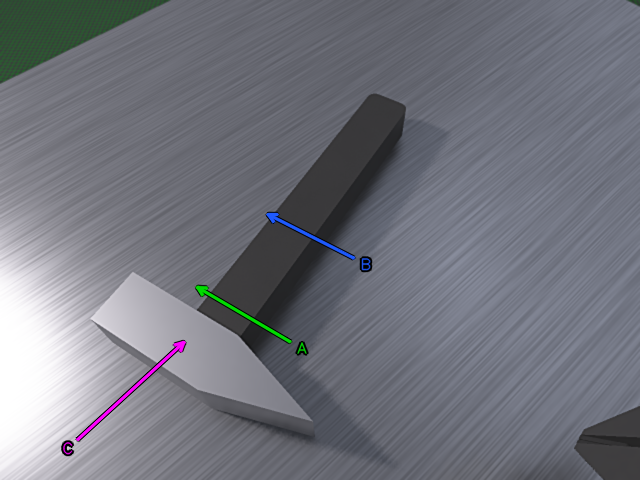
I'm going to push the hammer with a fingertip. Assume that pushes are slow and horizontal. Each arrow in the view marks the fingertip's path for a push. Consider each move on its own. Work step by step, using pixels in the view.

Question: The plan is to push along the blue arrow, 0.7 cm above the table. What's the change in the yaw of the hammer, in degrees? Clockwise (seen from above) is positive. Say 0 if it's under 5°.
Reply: Center of mass: [206, 336]
Path: [353, 257] to [268, 214]
Looking along the push, its line passes 8.5 cm right of the center of mass.
Pushing on the right turns it counterclockwise.
Answer: -24

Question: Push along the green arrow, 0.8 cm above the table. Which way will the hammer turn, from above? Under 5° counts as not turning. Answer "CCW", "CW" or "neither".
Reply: Center of mass: [206, 336]
Path: [290, 341] to [197, 287]
Looking along the push, its line passes 2.2 cm right of the center of mass.
Pushing on the right turns it counterclockwise.
Answer: CCW
